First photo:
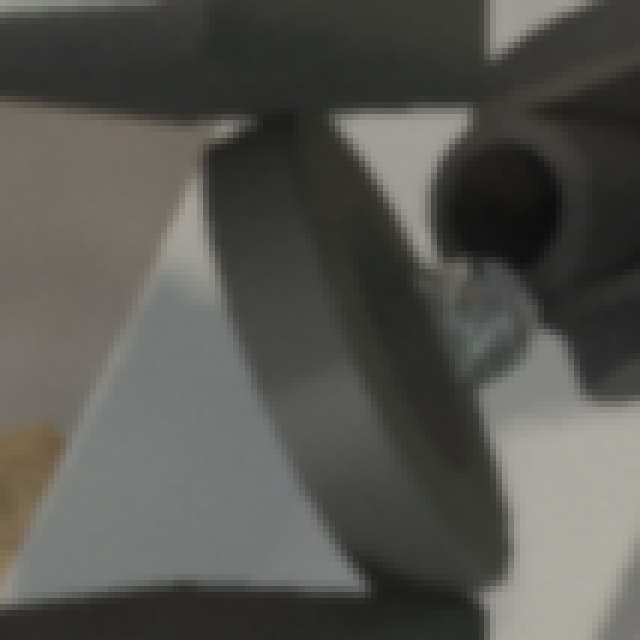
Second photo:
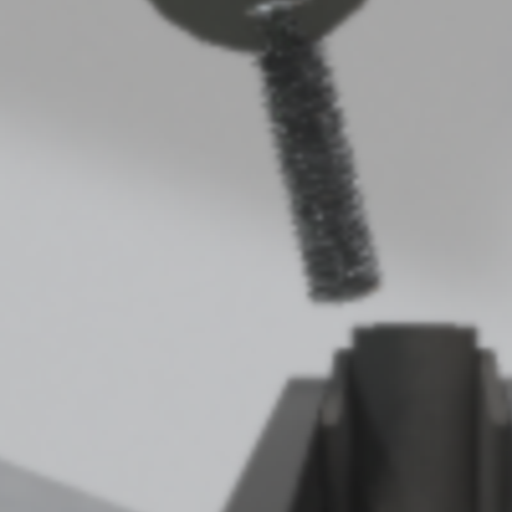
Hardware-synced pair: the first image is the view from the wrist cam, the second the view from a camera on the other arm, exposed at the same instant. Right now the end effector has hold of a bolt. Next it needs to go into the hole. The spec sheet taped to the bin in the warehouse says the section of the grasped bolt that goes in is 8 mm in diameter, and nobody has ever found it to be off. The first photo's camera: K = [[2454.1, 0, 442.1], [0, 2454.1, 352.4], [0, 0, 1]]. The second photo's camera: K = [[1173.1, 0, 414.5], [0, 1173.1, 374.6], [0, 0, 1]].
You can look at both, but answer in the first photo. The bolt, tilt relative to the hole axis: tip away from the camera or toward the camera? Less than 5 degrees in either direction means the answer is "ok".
away
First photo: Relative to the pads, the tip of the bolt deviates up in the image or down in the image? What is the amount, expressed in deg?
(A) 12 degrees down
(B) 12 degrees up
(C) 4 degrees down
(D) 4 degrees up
D
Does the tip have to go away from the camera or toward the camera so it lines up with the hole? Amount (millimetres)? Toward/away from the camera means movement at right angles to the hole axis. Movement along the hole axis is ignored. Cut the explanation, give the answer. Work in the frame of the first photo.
away, 0.6 mm
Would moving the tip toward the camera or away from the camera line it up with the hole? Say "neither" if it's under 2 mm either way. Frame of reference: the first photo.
neither
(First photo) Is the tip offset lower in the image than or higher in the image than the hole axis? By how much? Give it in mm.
lower, 7.4 mm
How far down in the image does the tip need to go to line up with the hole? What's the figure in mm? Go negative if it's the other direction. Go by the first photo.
-7.4
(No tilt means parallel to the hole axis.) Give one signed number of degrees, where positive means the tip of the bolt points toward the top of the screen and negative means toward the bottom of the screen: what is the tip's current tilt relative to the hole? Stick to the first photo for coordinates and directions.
2
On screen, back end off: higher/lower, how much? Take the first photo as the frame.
Lower, 2°
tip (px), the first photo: [477, 320]
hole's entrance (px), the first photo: [505, 208]
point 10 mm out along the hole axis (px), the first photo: [422, 200]
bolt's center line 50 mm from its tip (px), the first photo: [309, 377]
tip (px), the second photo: [346, 293]
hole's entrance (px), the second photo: [414, 326]
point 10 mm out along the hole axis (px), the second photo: [414, 225]
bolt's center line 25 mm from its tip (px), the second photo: [287, 42]
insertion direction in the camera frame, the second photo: [0.00, 1.00, -0.01]
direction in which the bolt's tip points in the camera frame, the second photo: [0.20, 0.92, 0.33]
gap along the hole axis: 3.5 mm
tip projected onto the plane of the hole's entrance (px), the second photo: [346, 327]
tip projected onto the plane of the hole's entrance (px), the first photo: [505, 320]
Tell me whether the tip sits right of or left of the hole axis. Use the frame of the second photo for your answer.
left
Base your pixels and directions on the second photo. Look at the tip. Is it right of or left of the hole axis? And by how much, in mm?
left, 6.8 mm
